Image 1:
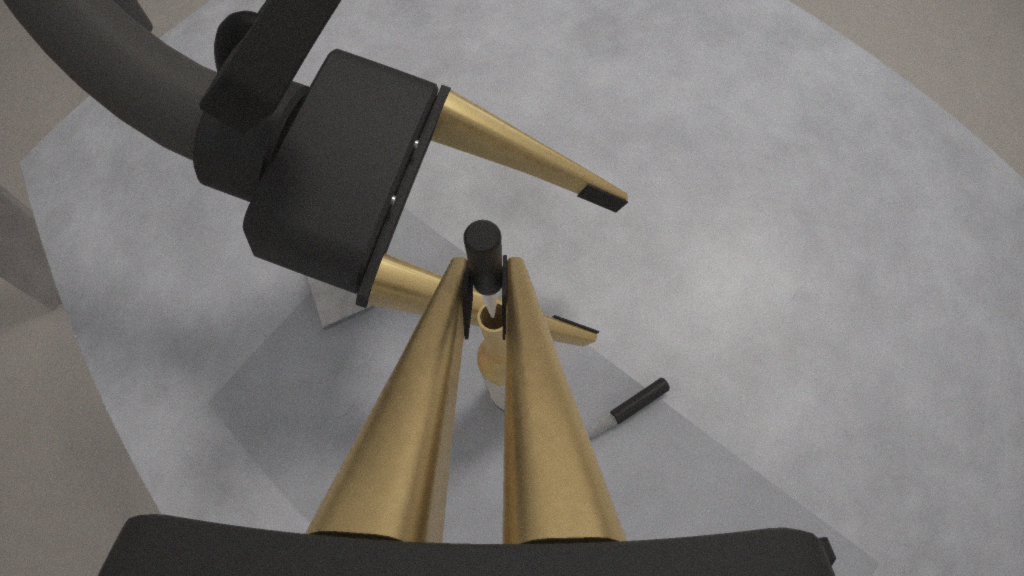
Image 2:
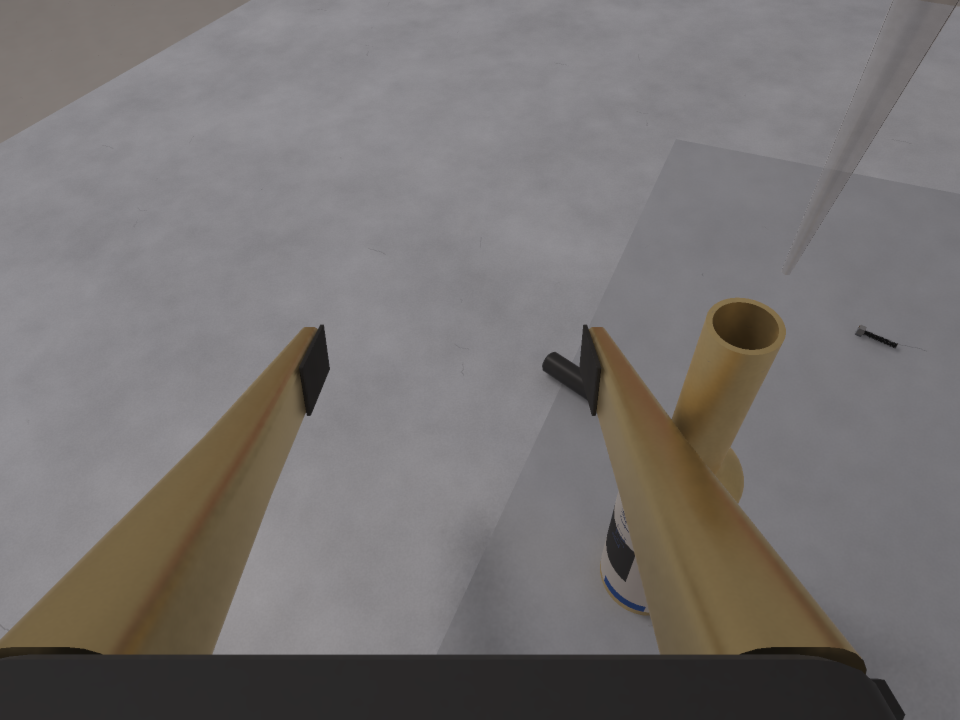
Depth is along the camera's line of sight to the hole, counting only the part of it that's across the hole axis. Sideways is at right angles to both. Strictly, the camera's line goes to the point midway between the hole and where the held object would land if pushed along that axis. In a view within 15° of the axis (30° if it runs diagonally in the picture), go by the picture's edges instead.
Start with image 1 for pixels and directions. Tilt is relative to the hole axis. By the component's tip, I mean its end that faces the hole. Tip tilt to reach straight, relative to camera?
8.7° toward the camera.
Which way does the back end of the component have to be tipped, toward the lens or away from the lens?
Away from the lens
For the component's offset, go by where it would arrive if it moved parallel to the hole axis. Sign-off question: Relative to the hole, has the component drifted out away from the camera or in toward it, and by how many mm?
In toward the camera, 4.9 mm
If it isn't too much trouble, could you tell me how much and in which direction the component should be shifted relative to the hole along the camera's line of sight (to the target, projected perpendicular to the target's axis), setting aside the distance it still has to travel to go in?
4.9 mm away from the camera
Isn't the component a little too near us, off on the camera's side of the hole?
Yes
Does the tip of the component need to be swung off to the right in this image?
Yes.
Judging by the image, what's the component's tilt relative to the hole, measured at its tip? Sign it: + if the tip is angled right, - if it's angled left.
-1.8°
